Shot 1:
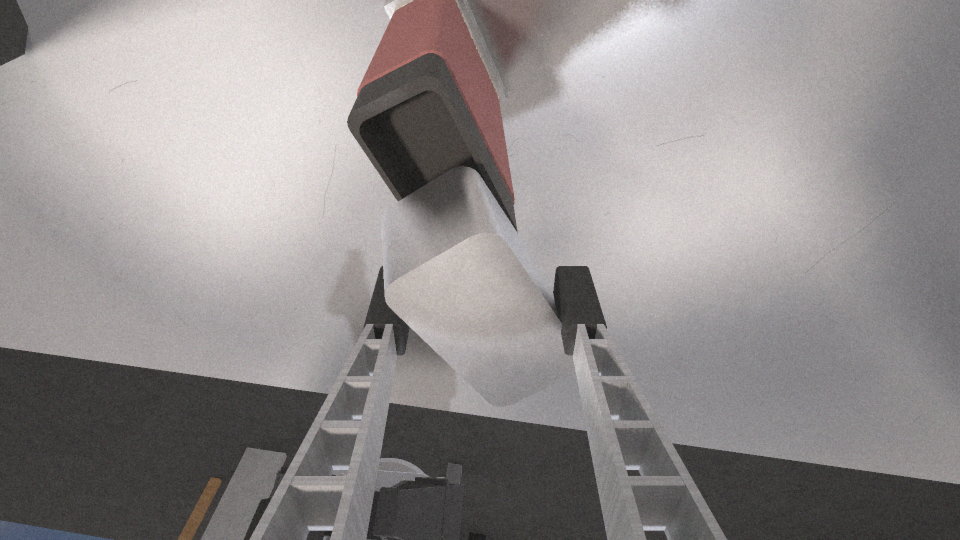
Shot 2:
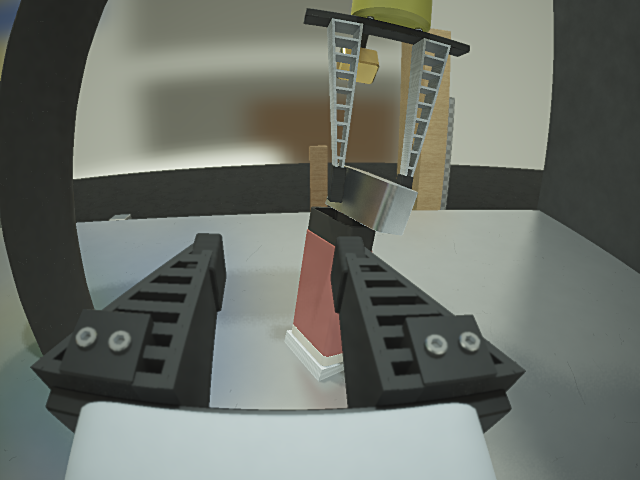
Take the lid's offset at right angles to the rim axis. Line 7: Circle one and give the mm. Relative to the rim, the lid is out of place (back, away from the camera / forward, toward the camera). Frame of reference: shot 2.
Forward, toward the camera, 19.1 mm

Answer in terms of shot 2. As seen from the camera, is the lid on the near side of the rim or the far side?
near

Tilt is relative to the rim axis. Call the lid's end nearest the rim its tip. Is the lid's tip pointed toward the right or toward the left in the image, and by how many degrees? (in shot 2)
Toward the left, 8°

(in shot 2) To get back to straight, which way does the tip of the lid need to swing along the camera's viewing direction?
Away from the camera

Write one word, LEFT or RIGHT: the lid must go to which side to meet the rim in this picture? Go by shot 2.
LEFT

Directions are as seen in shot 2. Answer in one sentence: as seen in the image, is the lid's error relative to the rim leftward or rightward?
Its error is rightward.
